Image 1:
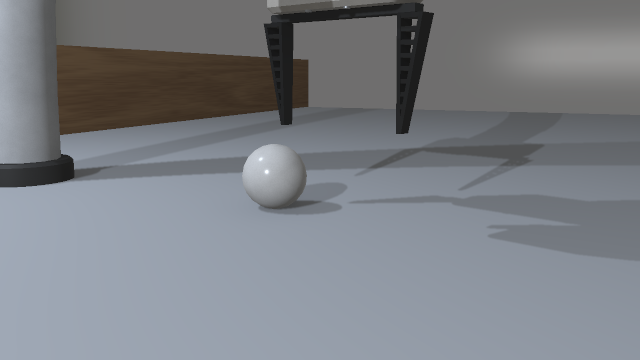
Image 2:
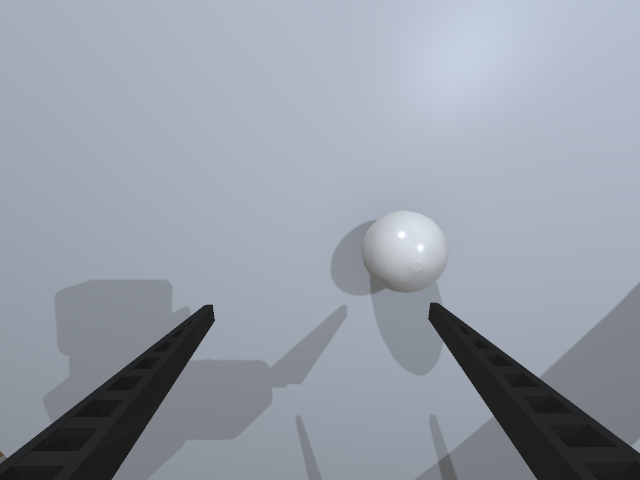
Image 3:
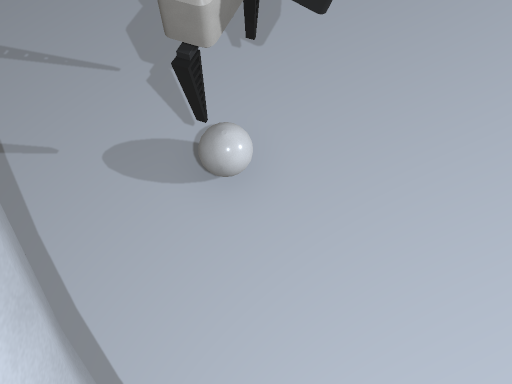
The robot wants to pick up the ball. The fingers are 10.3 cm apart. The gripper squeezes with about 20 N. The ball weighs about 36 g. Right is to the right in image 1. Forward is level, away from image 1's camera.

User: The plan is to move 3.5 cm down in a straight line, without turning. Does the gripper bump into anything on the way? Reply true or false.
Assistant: true
